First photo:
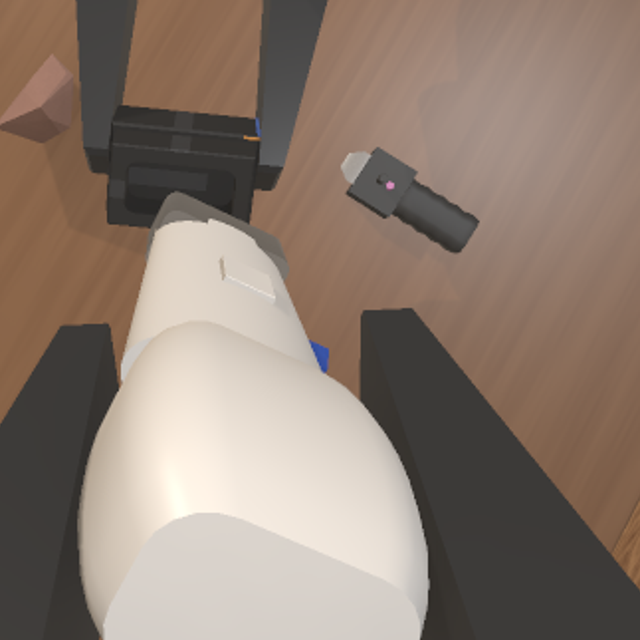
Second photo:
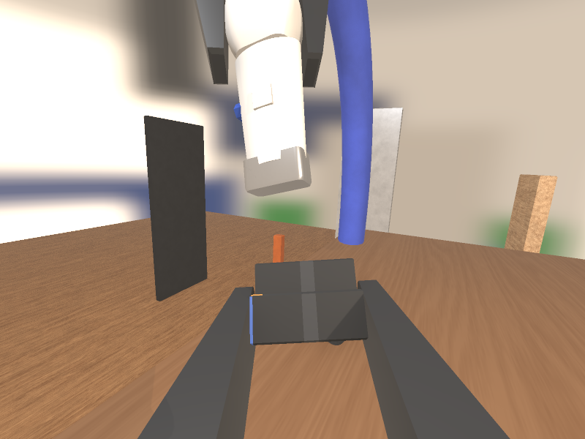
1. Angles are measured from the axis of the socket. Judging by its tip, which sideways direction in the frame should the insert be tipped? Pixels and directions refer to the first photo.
Right
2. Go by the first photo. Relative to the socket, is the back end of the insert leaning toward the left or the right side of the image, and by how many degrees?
Toward the right side, 2 degrees
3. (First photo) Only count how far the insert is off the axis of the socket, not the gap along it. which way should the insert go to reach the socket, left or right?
left
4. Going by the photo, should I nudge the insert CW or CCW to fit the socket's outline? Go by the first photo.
Nudge it 21° CCW.
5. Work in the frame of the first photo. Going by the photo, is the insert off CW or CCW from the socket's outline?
It's off 21° CW.
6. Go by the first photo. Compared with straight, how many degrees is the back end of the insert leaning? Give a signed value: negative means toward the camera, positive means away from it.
-7°
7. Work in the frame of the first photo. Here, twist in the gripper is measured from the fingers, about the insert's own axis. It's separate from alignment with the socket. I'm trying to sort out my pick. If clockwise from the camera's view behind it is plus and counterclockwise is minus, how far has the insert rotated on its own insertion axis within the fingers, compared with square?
30°
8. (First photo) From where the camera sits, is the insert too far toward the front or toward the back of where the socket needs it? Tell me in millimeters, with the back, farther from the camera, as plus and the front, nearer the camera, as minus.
-3.1 mm
